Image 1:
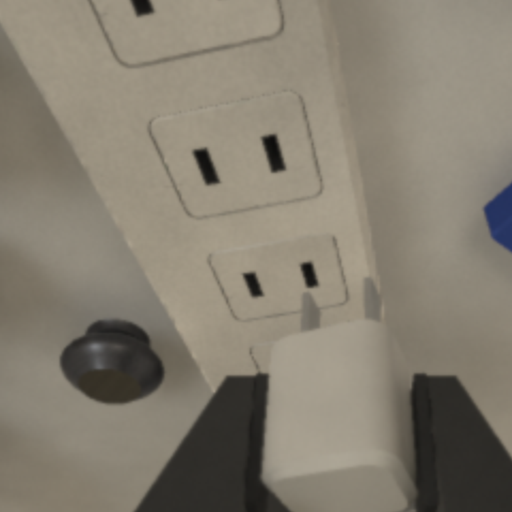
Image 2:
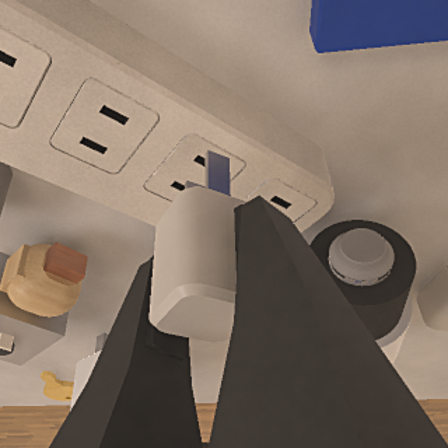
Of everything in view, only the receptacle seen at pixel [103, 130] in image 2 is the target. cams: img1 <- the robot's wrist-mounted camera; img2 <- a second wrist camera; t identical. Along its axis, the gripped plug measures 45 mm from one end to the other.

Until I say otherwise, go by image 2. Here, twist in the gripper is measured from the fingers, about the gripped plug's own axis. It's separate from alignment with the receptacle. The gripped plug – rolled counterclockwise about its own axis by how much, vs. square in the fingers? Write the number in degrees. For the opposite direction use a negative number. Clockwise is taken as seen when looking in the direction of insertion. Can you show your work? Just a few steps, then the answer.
Across its tip, its midline runs from (195, 166) to (216, 173)
Square in the fingers, that would run from (198, 164) to (214, 175)
So it's rolled about 19° counterclockwise
Answer: 19
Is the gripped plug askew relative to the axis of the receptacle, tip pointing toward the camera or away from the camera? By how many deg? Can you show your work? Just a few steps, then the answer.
If it were straight, the gripped plug would be seen about 43° from end-on
It's seen about 46° from end-on
Its rear end leans 46 - 43 = 3° away from the camera, so its tip points toward the camera
Answer: 3 degrees toward
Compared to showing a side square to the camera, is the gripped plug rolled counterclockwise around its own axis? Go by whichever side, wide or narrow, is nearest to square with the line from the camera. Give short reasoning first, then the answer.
Across its tip, its midline runs from (195, 166) to (216, 173)
Square to the camera, that would run from (194, 170) to (218, 170)
So it's rolled about 26° clockwise
Answer: No
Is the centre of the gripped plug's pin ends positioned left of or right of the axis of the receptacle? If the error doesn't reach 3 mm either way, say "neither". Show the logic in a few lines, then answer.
Tip at (206, 170), receptacle at (103, 130)
Gap along the axis ≈ 12.8 mm
Pushed straight in, it lands at (205, 139)
Its miss has a component of 101.8 px right
Scale that way ≈ 3.58 px/mm
Offset = 101.8 / 3.58 = 28.4 mm
Answer: Right
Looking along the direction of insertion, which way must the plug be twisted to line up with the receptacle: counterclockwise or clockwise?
clockwise
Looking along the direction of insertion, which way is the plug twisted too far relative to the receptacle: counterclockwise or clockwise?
counterclockwise
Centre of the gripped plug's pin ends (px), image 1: (341, 293)
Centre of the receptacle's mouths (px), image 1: (240, 160)
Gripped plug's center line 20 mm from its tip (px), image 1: (341, 373)
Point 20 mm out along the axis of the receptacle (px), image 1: (236, 233)
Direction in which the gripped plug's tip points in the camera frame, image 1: [0.00, -0.83, 0.56]
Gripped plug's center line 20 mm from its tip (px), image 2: (206, 229)
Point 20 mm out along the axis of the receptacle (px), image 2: (95, 181)
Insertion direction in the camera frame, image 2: [-0.04, -0.79, 0.61]
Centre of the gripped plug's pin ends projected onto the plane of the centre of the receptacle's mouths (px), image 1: (337, 250)
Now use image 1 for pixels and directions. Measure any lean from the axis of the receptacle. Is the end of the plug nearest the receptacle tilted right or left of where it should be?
right
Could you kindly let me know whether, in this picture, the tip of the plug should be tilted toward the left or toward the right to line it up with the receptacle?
The tip should be tilted toward the left.
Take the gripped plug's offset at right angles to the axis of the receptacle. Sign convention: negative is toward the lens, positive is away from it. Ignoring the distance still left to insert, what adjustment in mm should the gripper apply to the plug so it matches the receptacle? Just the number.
-21.6
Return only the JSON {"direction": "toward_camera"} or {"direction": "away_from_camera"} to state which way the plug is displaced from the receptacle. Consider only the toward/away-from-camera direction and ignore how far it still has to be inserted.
{"direction": "away_from_camera"}
